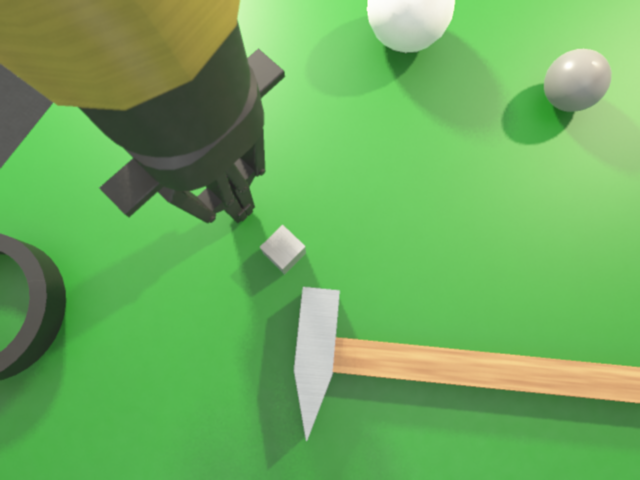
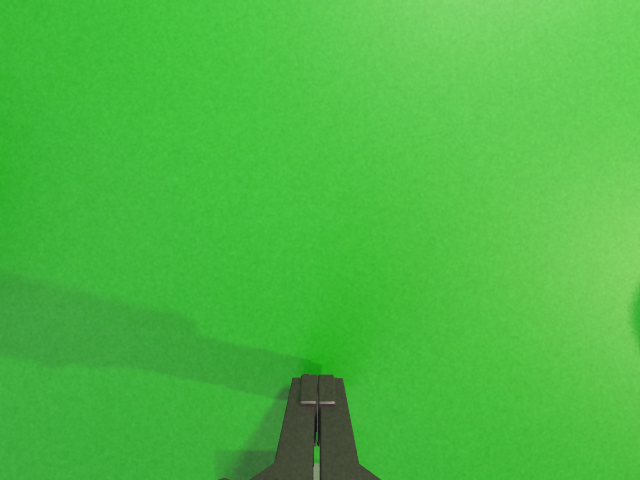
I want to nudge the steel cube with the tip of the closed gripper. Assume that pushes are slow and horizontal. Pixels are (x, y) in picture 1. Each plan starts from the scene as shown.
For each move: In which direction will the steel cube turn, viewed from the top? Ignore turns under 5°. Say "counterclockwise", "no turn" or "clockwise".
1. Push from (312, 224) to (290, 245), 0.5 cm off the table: no turn
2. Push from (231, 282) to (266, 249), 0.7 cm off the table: clockwise
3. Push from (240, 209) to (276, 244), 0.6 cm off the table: no turn
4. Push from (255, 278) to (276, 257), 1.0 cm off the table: no turn
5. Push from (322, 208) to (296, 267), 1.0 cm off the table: clockwise
